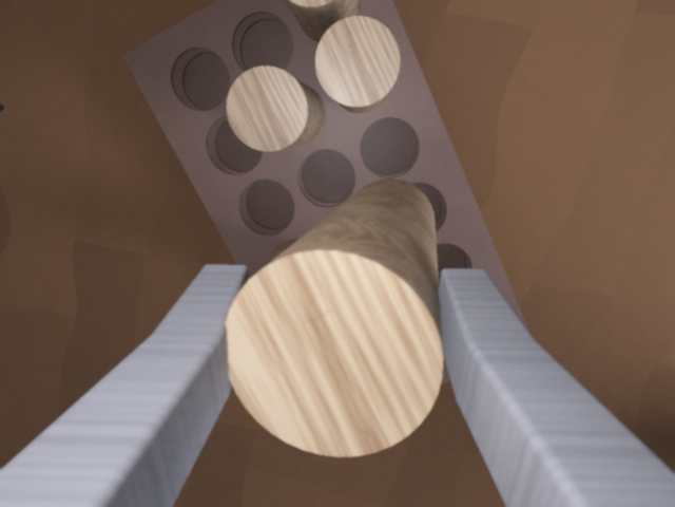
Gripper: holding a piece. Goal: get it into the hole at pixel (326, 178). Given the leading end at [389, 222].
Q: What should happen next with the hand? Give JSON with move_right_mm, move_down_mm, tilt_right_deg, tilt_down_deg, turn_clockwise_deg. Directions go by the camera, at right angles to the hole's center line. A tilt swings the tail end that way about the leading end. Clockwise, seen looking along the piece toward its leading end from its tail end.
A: {"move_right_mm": -26.6, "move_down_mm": -4.2, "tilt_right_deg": 7, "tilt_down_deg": 1, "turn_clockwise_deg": 0}
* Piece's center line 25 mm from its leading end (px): [382, 239]
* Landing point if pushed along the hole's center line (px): [381, 187]
